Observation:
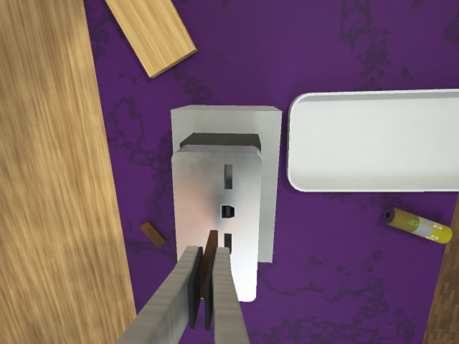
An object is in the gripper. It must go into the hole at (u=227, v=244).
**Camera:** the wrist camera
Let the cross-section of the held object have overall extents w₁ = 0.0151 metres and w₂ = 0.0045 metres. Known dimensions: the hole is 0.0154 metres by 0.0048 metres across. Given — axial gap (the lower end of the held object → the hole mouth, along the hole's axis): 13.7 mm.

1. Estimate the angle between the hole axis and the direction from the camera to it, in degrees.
33°
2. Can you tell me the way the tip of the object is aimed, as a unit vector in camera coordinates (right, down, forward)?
[0.07, -0.29, 0.95]
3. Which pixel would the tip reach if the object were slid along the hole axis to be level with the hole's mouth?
(216, 229)
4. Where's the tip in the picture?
(214, 241)
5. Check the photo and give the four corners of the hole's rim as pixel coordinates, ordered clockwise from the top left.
(224, 233), (231, 233), (231, 254), (224, 254)
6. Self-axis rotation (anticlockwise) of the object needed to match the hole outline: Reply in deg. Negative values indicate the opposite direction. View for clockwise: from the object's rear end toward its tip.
0
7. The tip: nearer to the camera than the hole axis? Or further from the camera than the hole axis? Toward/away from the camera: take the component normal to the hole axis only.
nearer
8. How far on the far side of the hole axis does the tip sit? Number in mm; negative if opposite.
-9.0
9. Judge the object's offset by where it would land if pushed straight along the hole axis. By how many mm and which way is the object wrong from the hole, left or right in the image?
8.4 mm left
